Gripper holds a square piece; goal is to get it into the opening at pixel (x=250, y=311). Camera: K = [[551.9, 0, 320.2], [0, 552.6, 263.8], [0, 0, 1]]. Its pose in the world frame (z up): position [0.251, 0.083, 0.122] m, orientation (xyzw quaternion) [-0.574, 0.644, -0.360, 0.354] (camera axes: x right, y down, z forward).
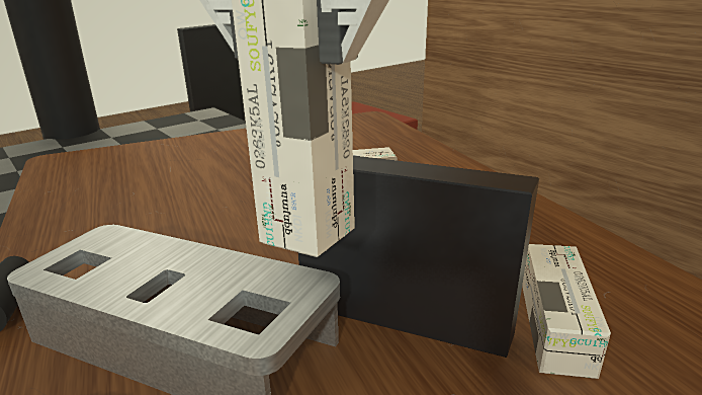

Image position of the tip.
(307, 237)

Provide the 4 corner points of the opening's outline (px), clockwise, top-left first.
(207, 319), (242, 289), (291, 302), (259, 335)

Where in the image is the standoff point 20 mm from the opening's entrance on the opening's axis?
(244, 262)

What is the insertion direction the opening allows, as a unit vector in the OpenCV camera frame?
[0.04, 0.87, 0.49]

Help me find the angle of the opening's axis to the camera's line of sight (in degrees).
57°

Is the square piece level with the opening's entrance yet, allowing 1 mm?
no

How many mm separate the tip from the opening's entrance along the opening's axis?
34.7 mm

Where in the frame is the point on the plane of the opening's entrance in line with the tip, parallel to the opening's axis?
(313, 328)

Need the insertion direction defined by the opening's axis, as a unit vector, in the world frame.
[0.00, 0.00, -1.00]

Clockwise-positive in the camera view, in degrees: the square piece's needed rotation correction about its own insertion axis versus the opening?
-5°

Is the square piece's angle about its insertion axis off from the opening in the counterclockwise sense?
No.

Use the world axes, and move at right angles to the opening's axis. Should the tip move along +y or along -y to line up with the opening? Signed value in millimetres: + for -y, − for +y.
-21.9

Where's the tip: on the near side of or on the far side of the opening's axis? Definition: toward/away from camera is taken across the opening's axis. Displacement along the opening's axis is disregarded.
near side

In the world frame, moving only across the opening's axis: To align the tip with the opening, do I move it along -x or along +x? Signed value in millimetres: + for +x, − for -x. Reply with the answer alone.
14.0

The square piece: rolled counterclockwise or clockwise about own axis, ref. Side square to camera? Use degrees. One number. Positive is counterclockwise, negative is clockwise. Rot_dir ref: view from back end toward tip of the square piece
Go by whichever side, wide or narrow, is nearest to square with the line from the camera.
-36

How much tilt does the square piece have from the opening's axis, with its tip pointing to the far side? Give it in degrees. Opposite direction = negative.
-1

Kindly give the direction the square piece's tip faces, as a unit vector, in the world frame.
[-0.01, -0.01, -1.00]

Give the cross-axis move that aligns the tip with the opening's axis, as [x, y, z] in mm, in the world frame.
[14.0, 21.9, 0.0]
